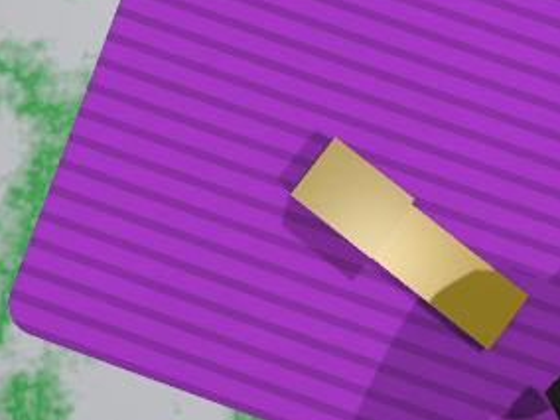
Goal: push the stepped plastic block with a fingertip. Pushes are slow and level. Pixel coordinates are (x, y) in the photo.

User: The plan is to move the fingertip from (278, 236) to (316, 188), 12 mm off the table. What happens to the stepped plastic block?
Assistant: It slides, and turns clockwise by about 15° (seen from above).
